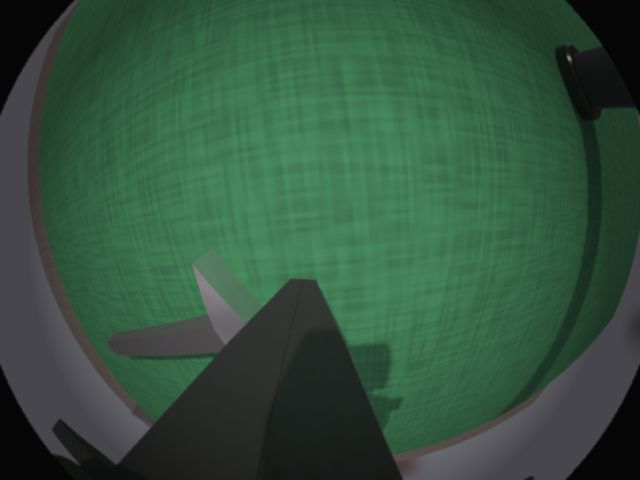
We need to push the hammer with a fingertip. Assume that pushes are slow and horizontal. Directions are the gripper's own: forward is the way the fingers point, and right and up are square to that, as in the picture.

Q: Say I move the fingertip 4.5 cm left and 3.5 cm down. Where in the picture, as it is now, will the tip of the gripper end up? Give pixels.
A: (236, 330)

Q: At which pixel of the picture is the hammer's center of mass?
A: (230, 335)

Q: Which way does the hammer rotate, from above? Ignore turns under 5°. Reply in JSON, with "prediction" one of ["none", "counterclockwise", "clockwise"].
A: {"prediction": "none"}

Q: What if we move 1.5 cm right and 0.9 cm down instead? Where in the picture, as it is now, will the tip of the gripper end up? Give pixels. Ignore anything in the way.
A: (330, 304)

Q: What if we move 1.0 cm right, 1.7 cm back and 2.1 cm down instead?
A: (320, 341)
